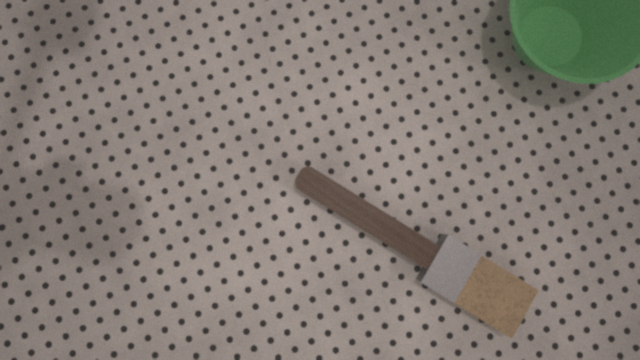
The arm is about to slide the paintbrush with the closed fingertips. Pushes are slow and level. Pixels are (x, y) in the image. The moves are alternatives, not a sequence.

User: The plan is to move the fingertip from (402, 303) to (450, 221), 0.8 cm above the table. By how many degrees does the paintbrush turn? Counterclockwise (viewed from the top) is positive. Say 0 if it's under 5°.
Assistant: 32

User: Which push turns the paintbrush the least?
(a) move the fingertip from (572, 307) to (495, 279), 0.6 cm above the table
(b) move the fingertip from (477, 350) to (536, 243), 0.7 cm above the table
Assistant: (a)

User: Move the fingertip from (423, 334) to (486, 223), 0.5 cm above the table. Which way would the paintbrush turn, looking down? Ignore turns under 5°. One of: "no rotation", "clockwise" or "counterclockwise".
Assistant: counterclockwise

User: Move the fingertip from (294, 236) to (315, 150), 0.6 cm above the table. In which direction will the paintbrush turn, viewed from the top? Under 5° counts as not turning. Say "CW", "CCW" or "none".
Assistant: CW

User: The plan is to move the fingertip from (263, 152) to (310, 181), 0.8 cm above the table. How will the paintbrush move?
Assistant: It slides along with almost no turn.

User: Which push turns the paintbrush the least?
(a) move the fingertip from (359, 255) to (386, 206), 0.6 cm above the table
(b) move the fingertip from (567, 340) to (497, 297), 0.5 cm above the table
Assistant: (b)

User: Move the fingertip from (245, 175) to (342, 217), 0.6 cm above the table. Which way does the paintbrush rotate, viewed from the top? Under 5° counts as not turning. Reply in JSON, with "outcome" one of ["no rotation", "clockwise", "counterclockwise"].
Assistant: {"outcome": "no rotation"}
